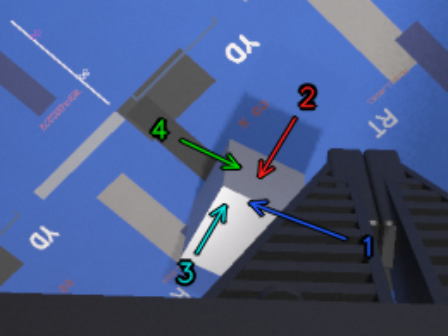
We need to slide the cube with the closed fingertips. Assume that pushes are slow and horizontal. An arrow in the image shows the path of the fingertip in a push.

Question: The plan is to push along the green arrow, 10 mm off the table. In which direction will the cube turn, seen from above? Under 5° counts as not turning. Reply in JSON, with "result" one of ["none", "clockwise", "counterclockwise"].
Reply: {"result": "clockwise"}
